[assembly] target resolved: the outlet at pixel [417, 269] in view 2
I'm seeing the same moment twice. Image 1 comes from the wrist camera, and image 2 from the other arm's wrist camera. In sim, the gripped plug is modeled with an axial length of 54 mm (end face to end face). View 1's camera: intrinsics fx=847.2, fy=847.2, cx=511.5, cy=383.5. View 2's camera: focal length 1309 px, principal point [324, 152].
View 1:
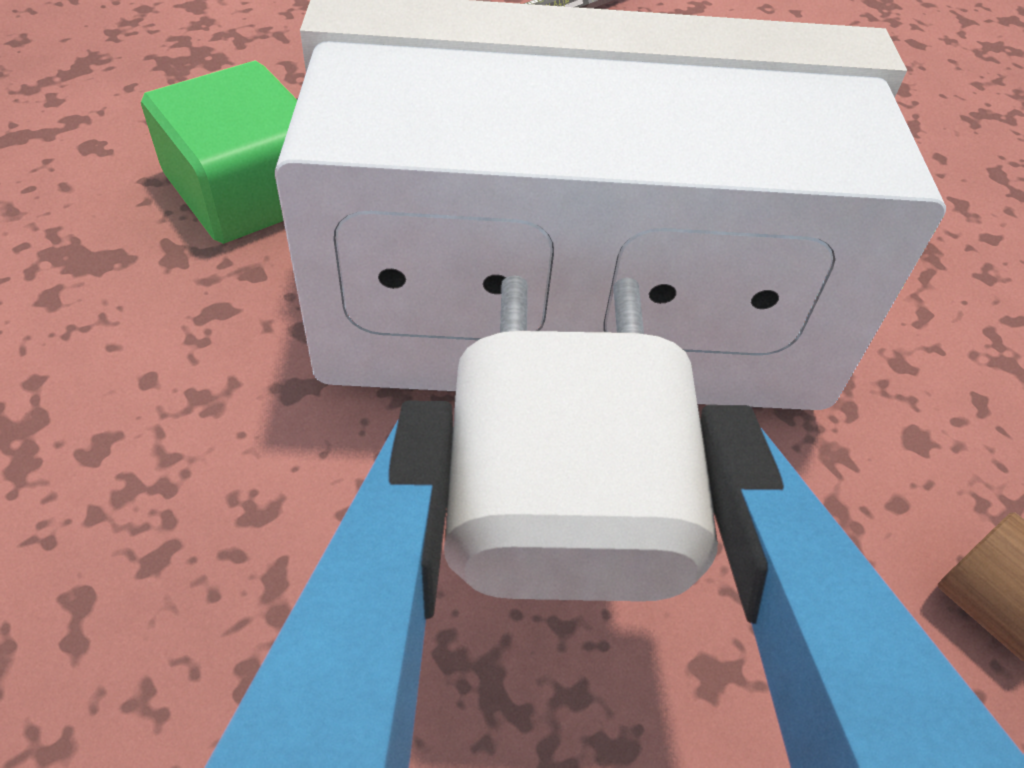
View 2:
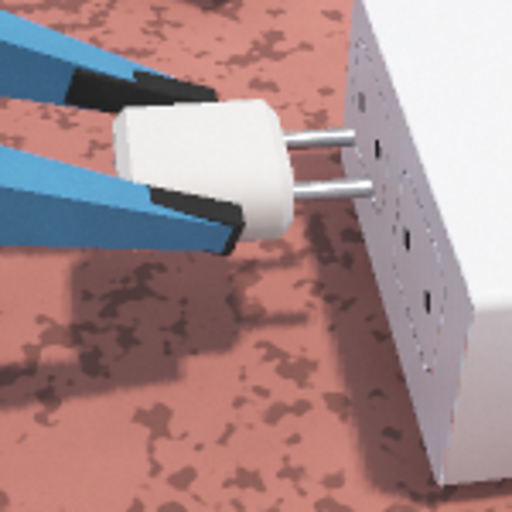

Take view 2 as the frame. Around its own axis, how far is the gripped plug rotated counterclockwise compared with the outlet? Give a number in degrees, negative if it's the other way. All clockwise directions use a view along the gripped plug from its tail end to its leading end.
3.0
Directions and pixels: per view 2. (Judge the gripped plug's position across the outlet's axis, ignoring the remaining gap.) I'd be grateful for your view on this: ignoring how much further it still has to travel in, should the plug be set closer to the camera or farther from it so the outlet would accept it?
closer
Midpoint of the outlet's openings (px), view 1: [713, 296]
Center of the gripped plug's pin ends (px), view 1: [570, 283]
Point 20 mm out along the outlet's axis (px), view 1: [729, 380]
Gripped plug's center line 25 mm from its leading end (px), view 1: [574, 398]
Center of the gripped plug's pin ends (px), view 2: [362, 161]
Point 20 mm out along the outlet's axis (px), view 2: [324, 277]
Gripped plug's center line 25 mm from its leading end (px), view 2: [251, 169]
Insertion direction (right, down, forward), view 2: [0.98, -0.07, 0.17]
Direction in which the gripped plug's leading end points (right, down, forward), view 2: [0.98, -0.07, 0.17]
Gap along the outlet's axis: 6.7 mm
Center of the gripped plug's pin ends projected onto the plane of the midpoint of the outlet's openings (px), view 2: [392, 159]
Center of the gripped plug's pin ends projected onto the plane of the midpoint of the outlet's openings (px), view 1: [569, 257]
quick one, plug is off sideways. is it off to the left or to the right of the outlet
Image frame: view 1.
to the left
